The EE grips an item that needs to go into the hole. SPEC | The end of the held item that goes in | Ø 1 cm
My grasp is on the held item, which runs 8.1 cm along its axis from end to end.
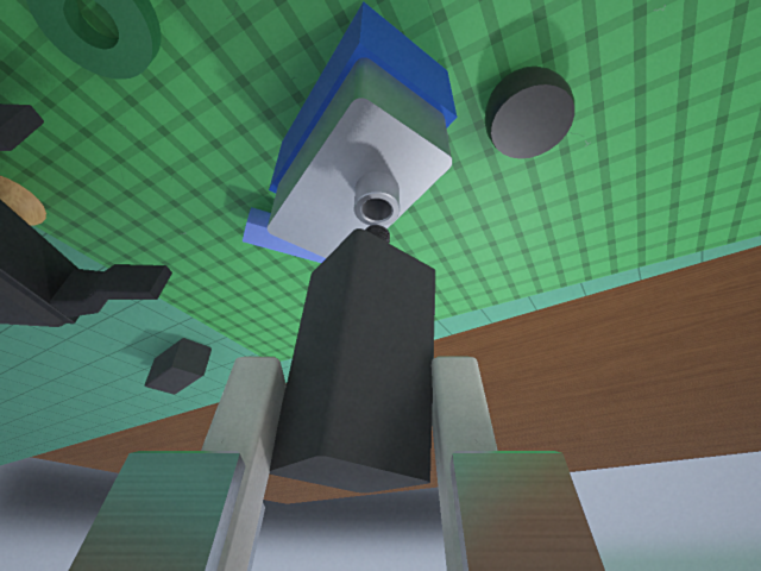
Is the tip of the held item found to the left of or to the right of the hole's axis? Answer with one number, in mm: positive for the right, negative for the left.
0.2
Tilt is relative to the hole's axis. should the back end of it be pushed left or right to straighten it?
right
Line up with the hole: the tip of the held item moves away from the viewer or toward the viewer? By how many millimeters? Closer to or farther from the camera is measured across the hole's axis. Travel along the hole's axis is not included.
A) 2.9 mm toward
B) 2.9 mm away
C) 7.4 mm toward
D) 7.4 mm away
C
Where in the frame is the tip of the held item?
(377, 233)
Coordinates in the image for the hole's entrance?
(376, 210)
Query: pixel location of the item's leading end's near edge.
(377, 224)
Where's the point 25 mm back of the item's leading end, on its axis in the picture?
(369, 288)
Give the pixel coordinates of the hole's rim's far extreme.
(376, 221)
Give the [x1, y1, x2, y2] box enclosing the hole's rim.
[361, 199, 391, 221]
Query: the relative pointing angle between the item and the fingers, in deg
15
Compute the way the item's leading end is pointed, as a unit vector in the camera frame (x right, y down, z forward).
[0.08, -0.80, 0.60]
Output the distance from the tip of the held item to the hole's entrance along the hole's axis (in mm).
4.0
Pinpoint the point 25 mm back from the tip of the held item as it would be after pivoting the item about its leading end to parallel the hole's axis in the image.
(376, 288)
